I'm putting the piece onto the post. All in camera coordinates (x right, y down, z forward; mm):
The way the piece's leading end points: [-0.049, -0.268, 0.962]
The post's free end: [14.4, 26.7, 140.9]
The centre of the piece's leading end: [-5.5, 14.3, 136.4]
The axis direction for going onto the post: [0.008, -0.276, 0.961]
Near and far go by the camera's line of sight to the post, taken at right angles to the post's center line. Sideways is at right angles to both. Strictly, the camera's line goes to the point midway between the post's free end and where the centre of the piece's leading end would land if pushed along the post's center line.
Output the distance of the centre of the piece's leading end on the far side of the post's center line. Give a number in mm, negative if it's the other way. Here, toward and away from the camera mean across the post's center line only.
-14.2

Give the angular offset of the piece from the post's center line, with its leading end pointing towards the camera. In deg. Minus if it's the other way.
-0.3

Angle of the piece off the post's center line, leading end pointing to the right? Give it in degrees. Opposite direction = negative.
-3.3

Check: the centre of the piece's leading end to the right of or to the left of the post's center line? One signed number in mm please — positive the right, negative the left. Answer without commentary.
-19.1
